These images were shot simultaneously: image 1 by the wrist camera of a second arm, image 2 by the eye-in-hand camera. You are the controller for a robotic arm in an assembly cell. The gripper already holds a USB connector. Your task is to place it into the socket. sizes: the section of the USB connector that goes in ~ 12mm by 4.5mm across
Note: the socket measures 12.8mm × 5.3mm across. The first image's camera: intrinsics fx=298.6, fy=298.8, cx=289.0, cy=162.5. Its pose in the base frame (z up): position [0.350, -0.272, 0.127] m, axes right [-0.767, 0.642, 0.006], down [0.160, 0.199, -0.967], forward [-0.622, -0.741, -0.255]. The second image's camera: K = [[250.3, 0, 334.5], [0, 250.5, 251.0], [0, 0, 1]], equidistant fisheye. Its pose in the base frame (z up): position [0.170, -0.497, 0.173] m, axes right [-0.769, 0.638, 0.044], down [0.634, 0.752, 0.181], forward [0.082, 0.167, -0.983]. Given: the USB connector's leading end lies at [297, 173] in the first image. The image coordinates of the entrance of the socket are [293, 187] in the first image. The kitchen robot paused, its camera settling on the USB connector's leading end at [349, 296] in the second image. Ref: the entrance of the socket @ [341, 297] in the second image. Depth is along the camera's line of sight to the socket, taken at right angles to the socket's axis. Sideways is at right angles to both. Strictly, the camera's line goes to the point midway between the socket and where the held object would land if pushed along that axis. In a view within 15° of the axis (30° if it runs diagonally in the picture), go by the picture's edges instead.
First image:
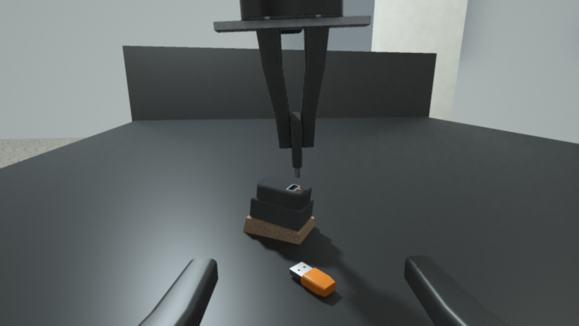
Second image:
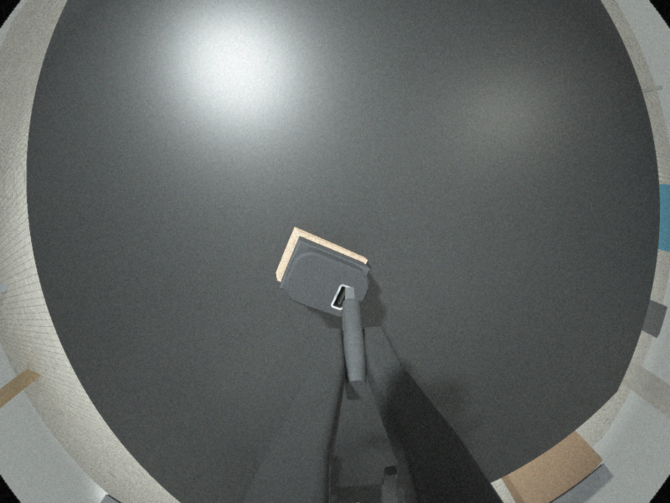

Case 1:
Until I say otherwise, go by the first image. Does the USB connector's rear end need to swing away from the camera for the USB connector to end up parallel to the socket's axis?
yes

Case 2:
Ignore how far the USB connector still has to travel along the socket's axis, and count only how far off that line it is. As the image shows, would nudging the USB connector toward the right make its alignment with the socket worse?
Yes

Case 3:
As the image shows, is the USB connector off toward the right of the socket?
Yes

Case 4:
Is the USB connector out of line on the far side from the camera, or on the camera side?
On the far side from the camera, 5.3 mm.

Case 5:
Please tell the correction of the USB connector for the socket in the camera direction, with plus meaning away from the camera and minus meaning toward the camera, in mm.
-5.3 mm

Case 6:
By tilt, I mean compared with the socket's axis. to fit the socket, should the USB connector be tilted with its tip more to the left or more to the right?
left

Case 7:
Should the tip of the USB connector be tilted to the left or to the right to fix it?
The tip should be tilted to the left.

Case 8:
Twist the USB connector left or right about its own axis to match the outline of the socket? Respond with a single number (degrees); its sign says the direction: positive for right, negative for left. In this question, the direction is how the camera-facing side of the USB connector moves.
-26.5

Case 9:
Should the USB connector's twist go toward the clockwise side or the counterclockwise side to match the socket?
clockwise

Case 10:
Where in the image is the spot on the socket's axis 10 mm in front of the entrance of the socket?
[294, 176]

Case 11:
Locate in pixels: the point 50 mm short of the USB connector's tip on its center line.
[296, 120]

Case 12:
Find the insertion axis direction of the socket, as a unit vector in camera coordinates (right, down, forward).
[-0.10, 0.95, 0.29]

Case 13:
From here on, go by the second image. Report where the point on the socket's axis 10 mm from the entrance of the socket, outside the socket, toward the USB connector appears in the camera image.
[344, 304]

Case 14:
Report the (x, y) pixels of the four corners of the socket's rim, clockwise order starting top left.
[341, 285], [350, 288], [340, 308], [332, 305]

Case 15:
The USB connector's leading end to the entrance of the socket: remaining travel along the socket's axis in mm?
10.8 mm

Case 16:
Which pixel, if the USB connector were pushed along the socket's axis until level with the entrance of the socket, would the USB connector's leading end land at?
[345, 288]

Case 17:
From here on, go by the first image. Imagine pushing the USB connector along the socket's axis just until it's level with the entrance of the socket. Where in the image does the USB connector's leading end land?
[295, 185]
